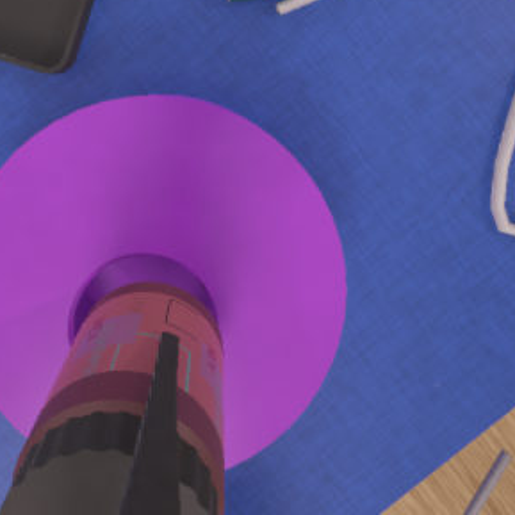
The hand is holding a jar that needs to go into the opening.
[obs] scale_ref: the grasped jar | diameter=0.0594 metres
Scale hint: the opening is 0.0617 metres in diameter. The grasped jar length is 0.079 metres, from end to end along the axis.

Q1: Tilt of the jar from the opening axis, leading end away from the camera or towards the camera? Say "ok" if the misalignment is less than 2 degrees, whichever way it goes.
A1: Towards
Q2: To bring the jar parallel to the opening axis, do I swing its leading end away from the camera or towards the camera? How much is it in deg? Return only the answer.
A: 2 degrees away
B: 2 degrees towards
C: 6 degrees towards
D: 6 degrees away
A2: D
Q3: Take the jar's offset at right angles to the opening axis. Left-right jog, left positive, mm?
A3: 5.2 mm
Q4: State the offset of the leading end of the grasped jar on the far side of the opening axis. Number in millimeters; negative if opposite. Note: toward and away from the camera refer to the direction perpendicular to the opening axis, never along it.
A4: 1.0
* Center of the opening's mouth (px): (142,328)
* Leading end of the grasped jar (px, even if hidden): (151,347)
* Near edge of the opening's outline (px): (158,259)
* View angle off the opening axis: 27 degrees
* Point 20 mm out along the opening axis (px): (136,353)
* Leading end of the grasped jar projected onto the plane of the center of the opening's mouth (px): (154,332)
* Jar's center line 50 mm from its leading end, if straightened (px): (133,435)
